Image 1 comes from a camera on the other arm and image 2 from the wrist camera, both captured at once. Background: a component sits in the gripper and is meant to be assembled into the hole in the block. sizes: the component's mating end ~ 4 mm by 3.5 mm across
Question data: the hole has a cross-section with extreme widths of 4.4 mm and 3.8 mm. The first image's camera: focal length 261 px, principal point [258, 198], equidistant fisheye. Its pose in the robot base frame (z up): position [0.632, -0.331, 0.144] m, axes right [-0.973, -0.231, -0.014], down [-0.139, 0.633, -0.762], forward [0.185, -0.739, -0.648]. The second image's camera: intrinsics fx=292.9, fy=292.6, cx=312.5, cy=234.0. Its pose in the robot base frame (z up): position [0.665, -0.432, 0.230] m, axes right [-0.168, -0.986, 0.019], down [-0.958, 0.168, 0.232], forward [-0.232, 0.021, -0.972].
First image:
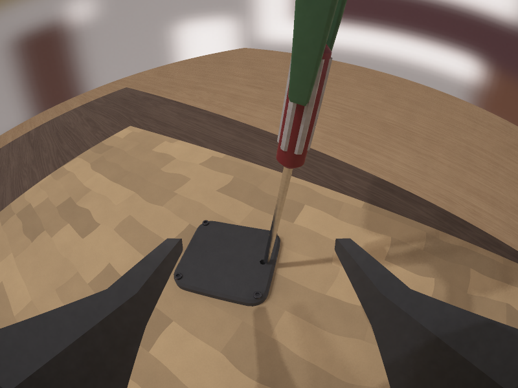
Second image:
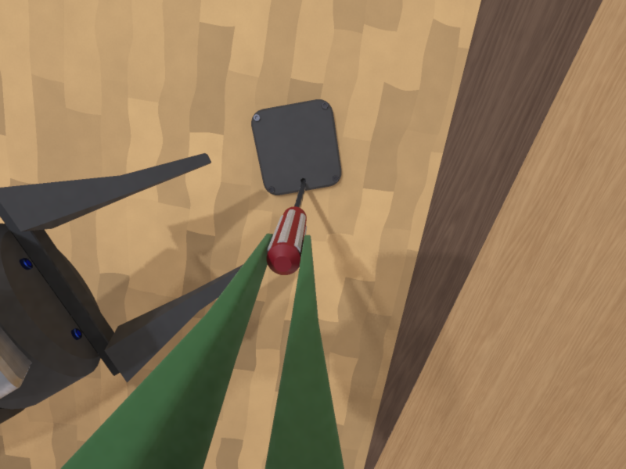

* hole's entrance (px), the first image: [262, 262]
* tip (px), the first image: [266, 260]
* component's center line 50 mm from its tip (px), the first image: [278, 209]
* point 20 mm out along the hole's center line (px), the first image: [262, 242]
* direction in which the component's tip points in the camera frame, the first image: [-0.10, 0.69, 0.72]
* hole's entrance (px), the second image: [303, 180]
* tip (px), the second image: [303, 183]
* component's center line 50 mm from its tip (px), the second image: [299, 201]
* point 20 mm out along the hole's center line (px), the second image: [302, 182]
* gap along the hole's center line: 2.0 mm
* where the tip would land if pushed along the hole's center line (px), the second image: [303, 183]
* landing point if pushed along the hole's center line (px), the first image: [266, 262]
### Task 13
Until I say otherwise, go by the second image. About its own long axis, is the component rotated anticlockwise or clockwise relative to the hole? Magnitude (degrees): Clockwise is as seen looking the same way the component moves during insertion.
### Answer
Hard to tell from this view: somewhere between 29° clockwise and 16° anticlockwise. I'd look again from closer, or from another side.
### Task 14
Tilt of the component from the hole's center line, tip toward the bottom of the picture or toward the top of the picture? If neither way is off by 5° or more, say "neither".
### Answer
up
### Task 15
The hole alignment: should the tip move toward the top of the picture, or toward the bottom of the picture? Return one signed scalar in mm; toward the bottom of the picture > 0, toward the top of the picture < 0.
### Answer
-2.3
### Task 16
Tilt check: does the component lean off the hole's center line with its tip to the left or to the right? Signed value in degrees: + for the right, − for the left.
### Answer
3
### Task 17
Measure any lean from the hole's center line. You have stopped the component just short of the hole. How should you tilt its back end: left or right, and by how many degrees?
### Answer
Right, 3°
